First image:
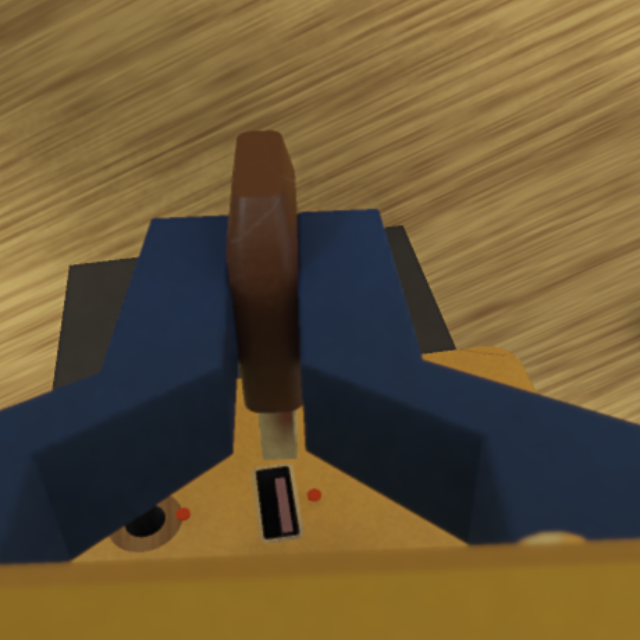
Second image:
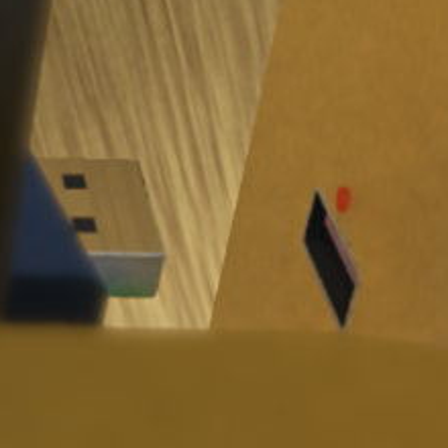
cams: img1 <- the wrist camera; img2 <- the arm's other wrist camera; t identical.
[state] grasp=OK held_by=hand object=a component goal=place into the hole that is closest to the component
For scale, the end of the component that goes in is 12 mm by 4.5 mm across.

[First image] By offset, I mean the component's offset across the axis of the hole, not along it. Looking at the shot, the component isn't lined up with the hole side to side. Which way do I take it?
Left
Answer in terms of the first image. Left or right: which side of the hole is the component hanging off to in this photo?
right
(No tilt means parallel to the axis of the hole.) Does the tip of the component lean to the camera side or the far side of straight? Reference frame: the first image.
It leans to the far side, by 3.8°.
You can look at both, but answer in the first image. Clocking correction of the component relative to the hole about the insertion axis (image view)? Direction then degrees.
CCW 6.9 deg
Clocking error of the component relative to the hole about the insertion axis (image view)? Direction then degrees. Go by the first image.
CW 6.9 deg
